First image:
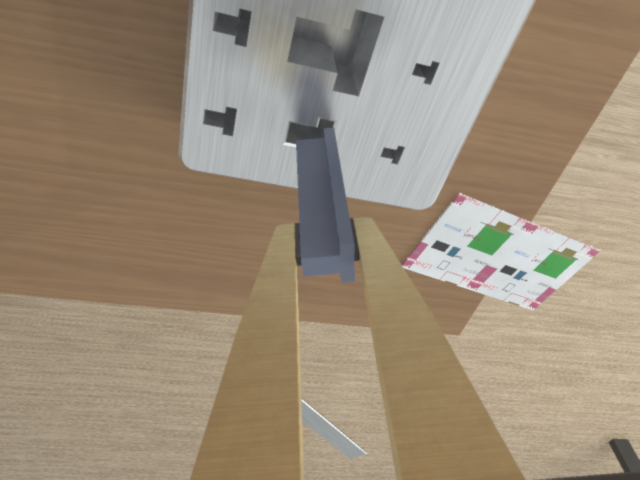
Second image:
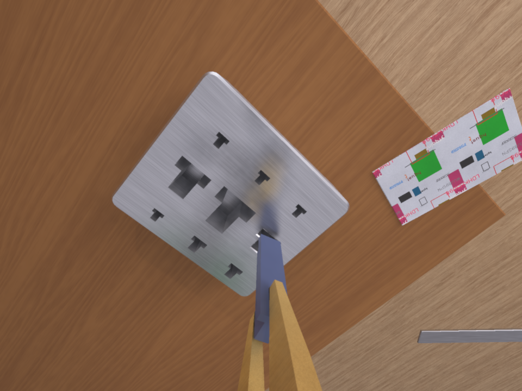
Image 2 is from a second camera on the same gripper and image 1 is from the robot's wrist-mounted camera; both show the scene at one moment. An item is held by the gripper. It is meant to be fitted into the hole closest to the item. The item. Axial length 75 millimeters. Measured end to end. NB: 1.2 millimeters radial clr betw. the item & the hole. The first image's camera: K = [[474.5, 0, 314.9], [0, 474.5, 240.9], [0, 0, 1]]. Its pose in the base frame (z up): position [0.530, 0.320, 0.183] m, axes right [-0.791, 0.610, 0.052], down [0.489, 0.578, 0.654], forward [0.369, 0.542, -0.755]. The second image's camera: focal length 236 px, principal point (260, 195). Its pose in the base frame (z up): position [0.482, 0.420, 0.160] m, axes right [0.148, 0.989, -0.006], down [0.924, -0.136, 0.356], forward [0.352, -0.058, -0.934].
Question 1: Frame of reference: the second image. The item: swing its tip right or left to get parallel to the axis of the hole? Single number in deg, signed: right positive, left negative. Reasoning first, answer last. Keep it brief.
Tip at (266, 246)
50 mm back along its center line: (267, 293)
If it were straight, that would be at (267, 293)
The difference has a component of 0.0 px right
At about 1.69 px/mm, that's 0.0 / 1.69 = 0.0 mm
Its tail end leans asin(0.0 / 50) = 0° that way
=> 0

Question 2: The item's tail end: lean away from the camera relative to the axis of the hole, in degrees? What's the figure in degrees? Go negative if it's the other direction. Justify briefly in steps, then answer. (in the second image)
If it were straight, the item would be seen about 33° from end-on
It's seen about 33° from end-on
Its tail end leans 33 - 33 = 0°
=> 0

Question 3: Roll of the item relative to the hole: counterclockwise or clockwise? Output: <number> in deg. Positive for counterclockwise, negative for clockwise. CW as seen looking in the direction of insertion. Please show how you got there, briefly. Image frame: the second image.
Across its tip, its midline runs from (256, 242) to (275, 250)
Matched to the hole, that would run from (258, 239) to (273, 252)
So it's rolled about 18° counterclockwise
=> +18

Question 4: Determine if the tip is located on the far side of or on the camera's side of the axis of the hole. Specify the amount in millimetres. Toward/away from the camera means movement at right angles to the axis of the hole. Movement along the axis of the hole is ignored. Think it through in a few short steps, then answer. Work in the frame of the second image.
The second image: tip at (266, 246), hole at (263, 243)
The first image: tip at (315, 146), hole at (308, 137)
Let g be the gap along the axis, d the offset away from the second image's camera, and s the offset to the right in the second image
s ≈ 2.2 mm
In the second image it looks 1.9 mm out along the axis: 0.54 g + 0.84 d - 0.01 s = 1.9
In the first image it looks 2.7 mm across the axis (right is positive): -0.9 d + 0.45 s = 2.7
Solving: g = 6.5 mm, d = -1.9 mm
=> camera's side, 1.9 mm
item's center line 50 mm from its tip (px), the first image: (323, 217)
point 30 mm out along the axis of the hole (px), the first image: (311, 174)
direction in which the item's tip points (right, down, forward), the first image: [-0.05, -0.65, 0.75]
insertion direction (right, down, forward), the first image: [-0.05, -0.65, 0.76]
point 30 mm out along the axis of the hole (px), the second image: (263, 267)
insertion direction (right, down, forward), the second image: [0.01, -0.36, 0.93]
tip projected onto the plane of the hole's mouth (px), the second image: (266, 241)
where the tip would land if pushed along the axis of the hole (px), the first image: (315, 139)
